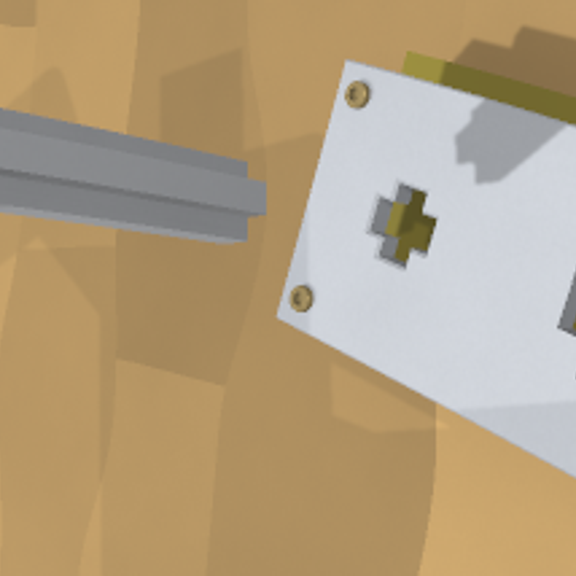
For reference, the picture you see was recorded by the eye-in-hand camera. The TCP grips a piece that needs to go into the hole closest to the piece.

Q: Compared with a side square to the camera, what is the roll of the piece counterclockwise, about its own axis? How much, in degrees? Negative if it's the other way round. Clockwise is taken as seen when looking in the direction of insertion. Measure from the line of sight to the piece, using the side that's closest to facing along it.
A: 14.6

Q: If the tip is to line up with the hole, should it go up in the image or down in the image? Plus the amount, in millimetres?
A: 0.0 mm

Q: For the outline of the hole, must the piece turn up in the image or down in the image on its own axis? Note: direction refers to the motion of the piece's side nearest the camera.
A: Down

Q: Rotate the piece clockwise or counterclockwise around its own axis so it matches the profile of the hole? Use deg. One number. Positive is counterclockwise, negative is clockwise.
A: -23.0

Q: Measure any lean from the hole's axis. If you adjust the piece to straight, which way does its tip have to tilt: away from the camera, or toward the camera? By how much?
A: Toward the camera, 4.2 degrees

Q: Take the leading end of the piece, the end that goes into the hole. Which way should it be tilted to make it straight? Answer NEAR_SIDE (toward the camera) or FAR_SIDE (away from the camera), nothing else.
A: NEAR_SIDE

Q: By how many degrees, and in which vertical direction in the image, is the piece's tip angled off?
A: 2.7° down

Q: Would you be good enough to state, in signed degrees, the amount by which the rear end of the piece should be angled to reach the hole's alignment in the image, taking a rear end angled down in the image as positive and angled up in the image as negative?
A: +2.7°

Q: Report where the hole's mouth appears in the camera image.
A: (400, 224)

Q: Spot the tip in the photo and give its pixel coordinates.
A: (238, 203)

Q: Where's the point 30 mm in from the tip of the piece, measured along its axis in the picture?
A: (70, 173)

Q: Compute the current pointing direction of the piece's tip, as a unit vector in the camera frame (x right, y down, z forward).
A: [0.71, 0.01, 0.71]

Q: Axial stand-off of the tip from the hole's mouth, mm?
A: 36.3 mm

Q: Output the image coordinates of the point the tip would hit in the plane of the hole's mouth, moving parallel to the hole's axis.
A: (400, 224)
